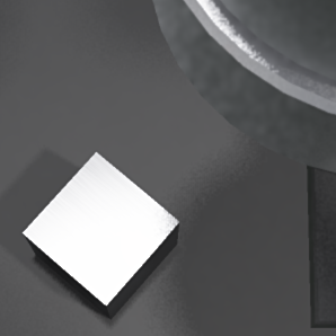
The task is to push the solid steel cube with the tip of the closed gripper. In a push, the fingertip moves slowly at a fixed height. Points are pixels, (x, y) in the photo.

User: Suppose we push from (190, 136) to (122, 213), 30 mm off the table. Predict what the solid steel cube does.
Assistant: It slides along with almost no turn.
